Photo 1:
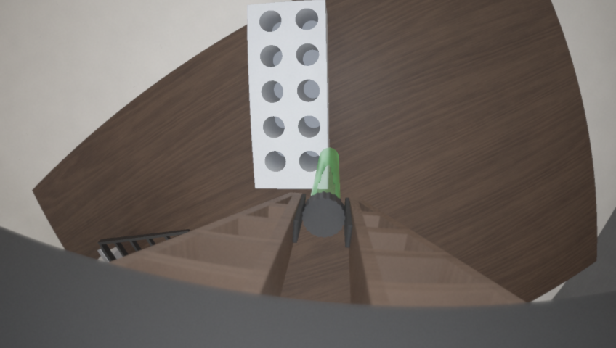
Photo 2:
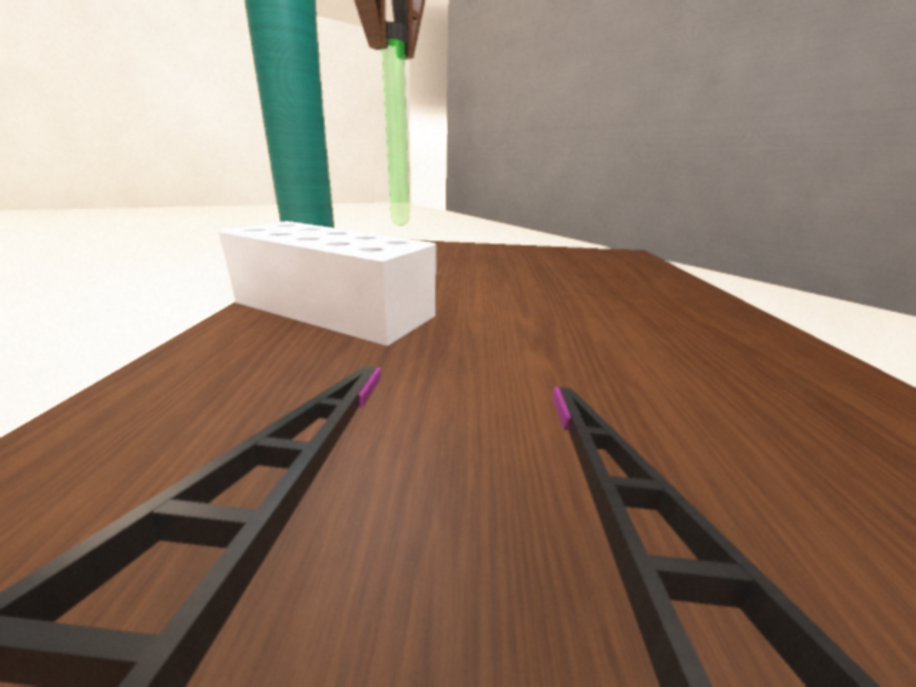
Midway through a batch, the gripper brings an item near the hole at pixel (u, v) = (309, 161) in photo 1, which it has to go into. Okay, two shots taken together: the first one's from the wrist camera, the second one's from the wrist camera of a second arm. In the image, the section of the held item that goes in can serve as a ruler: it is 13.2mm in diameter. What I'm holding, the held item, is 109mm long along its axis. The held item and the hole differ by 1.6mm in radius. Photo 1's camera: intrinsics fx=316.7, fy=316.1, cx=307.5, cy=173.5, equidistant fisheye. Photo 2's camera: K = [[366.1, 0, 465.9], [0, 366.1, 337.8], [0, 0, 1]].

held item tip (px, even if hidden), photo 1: (329, 155)
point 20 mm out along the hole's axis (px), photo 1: (307, 168)
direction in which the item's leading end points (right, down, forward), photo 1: [0.08, -0.28, 0.96]
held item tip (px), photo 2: (400, 226)
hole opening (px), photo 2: (396, 242)
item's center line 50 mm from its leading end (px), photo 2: (397, 144)
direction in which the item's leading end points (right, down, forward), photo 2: [-0.03, 0.90, 0.42]
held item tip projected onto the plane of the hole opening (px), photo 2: (401, 238)
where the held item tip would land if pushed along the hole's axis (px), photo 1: (329, 152)
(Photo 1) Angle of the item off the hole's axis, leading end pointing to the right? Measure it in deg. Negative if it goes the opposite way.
0
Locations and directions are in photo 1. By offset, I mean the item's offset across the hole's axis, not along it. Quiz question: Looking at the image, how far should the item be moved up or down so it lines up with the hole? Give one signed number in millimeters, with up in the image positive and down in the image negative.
-7.1 mm
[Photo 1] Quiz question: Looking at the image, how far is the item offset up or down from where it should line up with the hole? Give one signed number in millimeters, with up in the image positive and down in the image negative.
+7.1 mm
